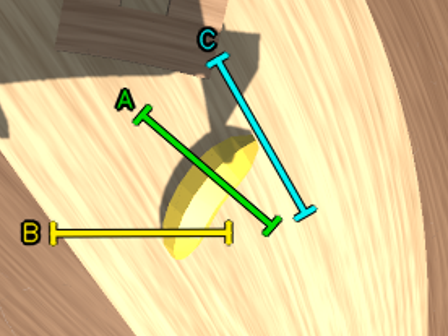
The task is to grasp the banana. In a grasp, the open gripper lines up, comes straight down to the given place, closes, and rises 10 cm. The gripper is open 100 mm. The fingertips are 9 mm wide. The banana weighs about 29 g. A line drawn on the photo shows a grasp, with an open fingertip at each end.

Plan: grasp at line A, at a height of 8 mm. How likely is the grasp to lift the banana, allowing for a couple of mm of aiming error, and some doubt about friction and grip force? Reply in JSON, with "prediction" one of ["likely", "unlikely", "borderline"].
{"prediction": "likely"}
